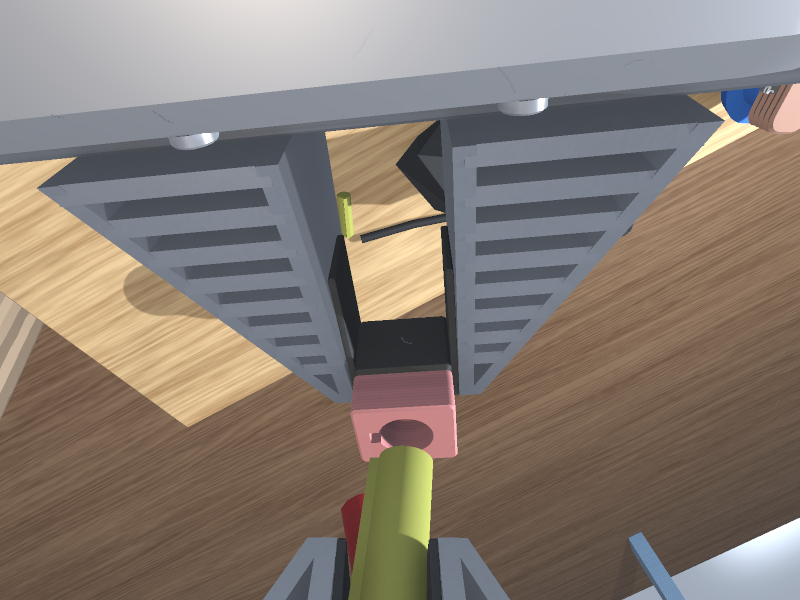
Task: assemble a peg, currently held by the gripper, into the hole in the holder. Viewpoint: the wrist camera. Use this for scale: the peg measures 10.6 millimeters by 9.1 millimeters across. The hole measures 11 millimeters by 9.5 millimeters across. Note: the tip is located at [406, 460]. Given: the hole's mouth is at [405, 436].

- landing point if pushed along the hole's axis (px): [405, 443]
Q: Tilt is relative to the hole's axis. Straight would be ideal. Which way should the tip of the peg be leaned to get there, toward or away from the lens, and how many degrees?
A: Away from the lens, 3°
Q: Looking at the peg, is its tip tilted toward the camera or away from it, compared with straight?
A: toward
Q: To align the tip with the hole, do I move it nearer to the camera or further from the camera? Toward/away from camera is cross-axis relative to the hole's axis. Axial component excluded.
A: nearer
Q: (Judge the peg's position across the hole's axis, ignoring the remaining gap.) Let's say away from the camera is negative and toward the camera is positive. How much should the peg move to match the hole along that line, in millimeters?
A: +2.1 mm
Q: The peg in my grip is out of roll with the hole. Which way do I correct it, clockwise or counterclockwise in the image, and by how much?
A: Clockwise, by 6°.
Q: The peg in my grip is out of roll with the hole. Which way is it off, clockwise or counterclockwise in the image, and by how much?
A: Counterclockwise, by 6°.
